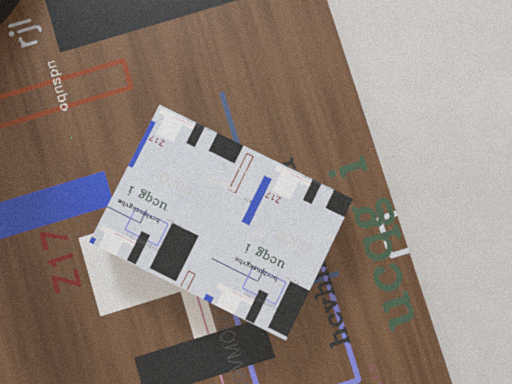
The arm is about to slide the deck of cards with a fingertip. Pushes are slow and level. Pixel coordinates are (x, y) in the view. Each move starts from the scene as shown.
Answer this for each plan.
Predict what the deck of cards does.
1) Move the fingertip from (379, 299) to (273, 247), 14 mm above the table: It slides along with almost no turn.
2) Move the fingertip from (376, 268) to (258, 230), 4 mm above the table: It slides along with almost no turn.
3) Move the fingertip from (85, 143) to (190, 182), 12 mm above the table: It slides, and turns clockwise by about 10° (seen from above).
